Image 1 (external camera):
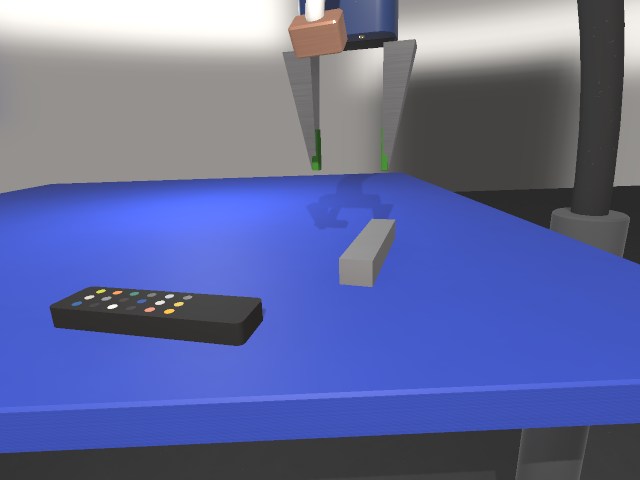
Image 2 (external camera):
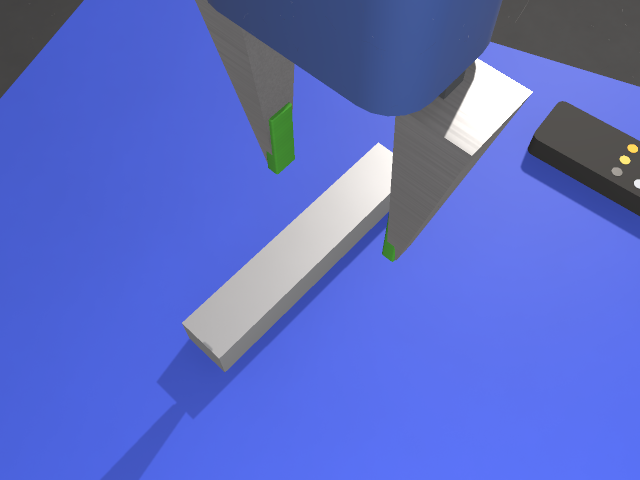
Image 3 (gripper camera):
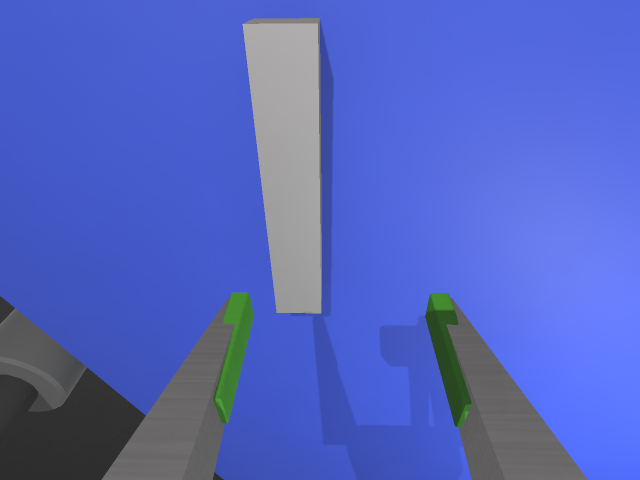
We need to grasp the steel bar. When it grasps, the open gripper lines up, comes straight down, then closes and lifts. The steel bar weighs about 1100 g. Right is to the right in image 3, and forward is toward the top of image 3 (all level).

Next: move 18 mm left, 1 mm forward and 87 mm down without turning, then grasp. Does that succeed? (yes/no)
yes
